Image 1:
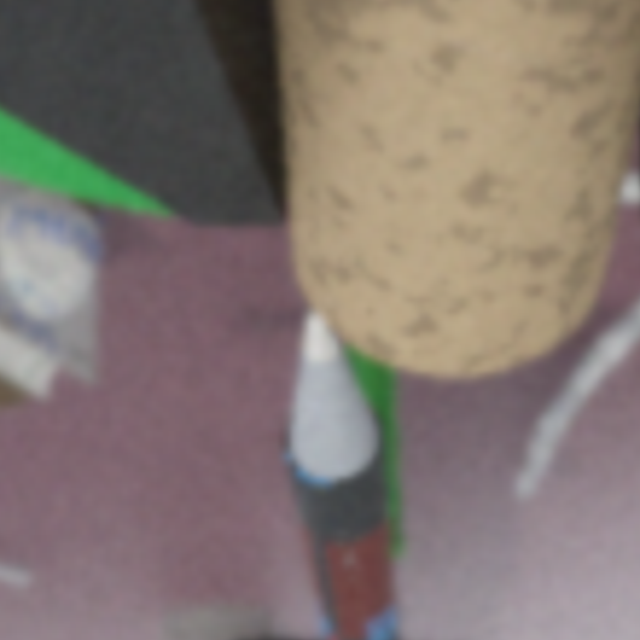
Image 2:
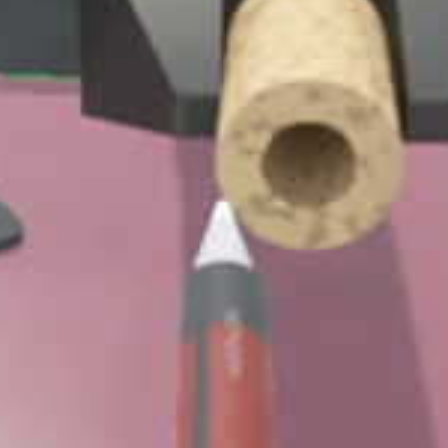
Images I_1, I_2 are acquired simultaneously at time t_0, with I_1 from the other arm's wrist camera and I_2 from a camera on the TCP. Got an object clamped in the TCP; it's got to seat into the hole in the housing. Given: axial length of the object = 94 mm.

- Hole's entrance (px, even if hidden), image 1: (450, 241)
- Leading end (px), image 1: (316, 312)
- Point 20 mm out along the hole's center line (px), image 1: (440, 377)
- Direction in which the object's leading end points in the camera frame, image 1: [0.01, -0.59, -0.81]
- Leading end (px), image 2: (222, 204)
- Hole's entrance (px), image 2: (309, 167)
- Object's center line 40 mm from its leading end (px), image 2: (224, 386)
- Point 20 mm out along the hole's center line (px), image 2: (311, 238)
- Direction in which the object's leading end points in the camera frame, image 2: [-0.04, -0.57, 0.82]
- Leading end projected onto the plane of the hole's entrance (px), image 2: (226, 167)
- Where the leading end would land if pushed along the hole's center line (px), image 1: (311, 231)

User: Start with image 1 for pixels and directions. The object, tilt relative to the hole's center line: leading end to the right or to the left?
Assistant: Left

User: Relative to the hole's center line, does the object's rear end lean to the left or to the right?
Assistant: Right

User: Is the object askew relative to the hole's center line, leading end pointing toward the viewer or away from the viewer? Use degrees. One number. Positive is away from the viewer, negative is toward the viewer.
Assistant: -1.2

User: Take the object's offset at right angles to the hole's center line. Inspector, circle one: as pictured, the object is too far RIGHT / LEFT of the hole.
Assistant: Left

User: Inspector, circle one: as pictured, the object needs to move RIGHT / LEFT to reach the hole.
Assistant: Right

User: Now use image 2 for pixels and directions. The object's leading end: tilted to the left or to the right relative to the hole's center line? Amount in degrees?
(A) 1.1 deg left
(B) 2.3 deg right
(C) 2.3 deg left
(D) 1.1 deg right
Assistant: C

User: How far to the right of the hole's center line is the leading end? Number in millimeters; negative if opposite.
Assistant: -11
